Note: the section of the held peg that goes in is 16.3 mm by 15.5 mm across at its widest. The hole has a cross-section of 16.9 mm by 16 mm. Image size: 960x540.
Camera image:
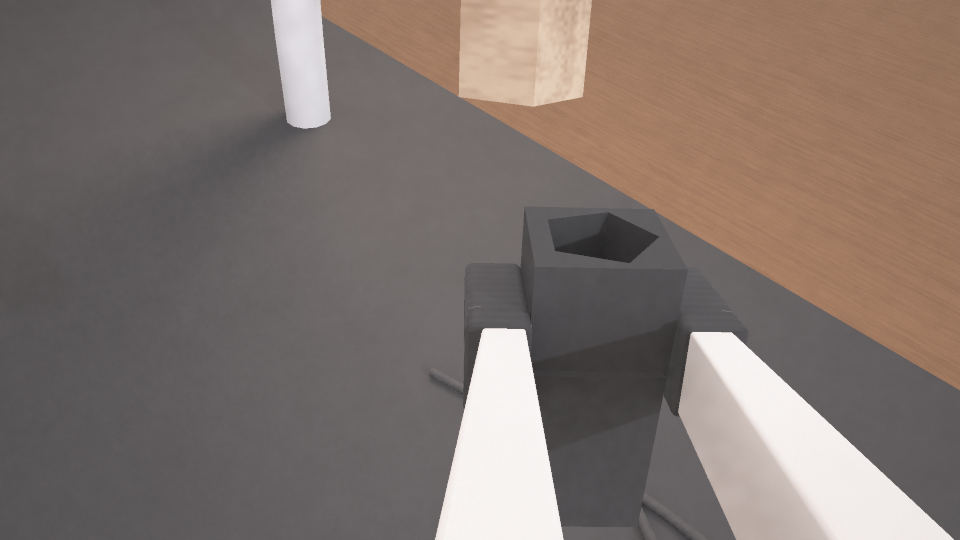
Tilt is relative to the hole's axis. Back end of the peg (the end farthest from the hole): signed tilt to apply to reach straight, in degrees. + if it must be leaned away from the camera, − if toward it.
-5°
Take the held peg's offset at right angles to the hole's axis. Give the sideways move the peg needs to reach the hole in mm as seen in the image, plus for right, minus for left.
+13.1 mm
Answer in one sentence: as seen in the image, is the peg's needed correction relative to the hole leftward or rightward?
Its needed correction is rightward.
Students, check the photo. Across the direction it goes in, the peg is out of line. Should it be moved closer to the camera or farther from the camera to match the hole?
Farther
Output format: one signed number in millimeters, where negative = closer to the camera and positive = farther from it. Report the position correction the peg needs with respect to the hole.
3.2
